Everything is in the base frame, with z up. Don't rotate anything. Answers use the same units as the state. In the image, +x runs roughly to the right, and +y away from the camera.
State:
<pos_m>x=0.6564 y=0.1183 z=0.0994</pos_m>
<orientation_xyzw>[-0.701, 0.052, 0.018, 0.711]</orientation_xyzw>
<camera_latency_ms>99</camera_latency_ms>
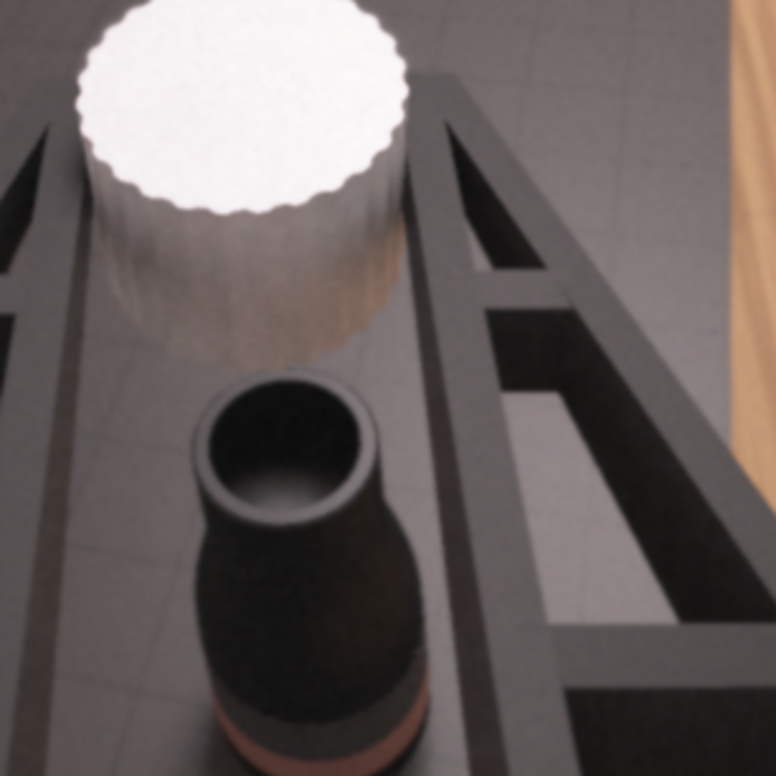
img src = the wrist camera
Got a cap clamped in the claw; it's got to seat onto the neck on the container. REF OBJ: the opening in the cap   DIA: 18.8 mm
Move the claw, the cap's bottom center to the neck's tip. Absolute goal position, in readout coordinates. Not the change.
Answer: x=0.6561 y=0.1242 z=0.0665
